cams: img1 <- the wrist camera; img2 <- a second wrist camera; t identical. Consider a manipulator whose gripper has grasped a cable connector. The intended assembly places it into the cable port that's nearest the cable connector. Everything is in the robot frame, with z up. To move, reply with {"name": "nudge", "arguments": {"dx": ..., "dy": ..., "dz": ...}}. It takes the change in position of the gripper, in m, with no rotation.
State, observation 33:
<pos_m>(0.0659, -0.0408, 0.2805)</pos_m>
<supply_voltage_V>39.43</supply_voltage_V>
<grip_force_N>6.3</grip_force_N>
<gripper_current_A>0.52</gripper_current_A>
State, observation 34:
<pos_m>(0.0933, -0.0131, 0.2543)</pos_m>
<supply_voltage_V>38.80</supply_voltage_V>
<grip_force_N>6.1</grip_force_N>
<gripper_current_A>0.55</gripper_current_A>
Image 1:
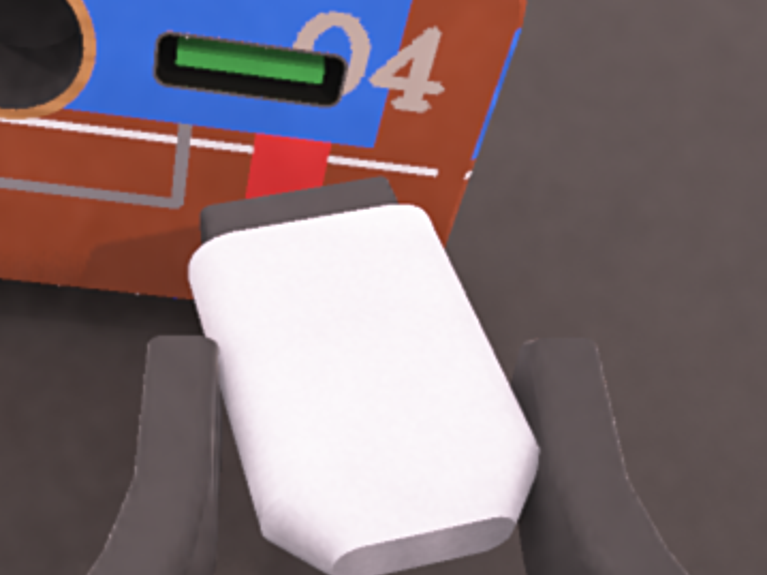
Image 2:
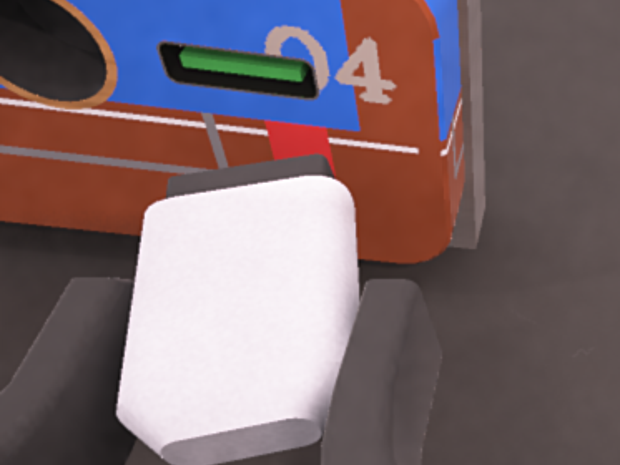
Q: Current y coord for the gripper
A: -0.0131 m
